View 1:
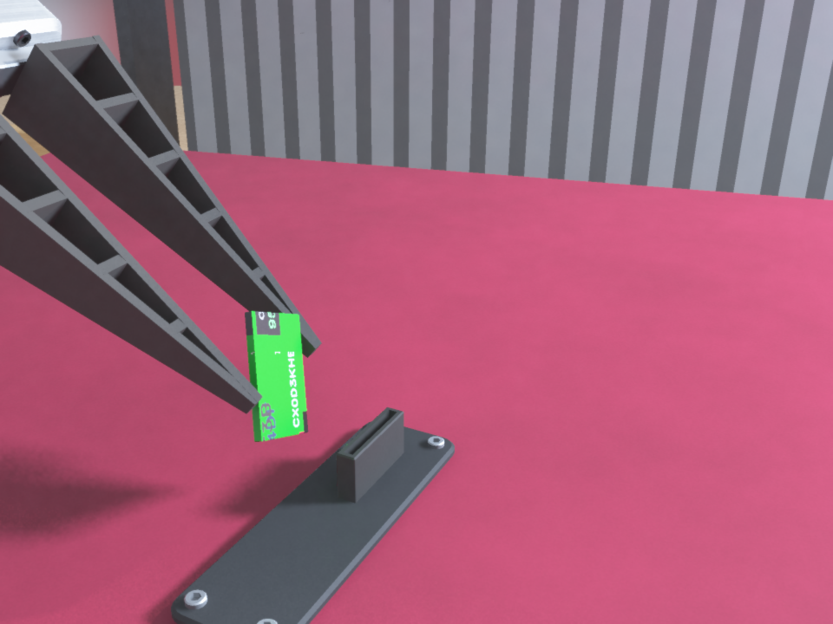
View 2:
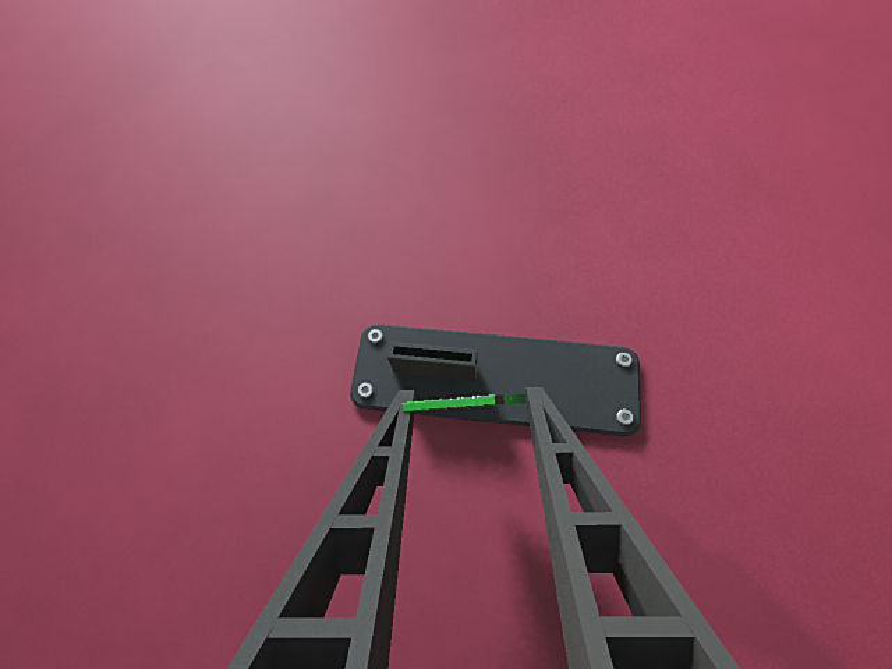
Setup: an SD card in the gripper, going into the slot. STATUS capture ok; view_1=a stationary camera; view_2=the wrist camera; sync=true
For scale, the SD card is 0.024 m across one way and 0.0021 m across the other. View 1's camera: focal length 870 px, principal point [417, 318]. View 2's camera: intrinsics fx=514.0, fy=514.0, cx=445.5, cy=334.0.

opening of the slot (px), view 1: [371, 431]
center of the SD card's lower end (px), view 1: [282, 437]
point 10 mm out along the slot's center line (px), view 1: [371, 399]
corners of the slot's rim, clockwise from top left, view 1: [343, 452], [388, 409], [397, 411], [352, 454]
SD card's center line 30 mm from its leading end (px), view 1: [273, 320]
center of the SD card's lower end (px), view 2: [495, 401]
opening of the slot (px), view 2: [432, 353]
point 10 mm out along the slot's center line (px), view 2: [430, 341]
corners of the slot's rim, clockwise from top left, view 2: [393, 346], [472, 353], [471, 361], [392, 354]
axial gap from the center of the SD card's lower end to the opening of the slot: 5 mm
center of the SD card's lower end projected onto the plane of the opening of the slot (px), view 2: [494, 406]
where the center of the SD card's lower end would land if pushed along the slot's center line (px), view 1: [283, 454]
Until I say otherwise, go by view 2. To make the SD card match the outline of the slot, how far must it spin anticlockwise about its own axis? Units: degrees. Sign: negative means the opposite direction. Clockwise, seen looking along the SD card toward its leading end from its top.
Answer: -7
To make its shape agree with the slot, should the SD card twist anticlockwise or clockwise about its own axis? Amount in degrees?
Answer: clockwise, 7 degrees
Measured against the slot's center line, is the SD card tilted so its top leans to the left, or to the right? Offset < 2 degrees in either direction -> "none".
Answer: left
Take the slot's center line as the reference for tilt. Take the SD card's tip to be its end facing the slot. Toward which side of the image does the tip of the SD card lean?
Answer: Right
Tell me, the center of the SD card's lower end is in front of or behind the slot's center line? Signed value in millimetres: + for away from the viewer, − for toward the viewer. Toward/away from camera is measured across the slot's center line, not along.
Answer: -17
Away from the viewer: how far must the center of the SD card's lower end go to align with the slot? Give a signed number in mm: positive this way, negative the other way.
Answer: 17
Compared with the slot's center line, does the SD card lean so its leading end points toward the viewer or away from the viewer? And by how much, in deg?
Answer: away, 16 degrees
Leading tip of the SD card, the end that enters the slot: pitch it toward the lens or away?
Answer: Toward the lens
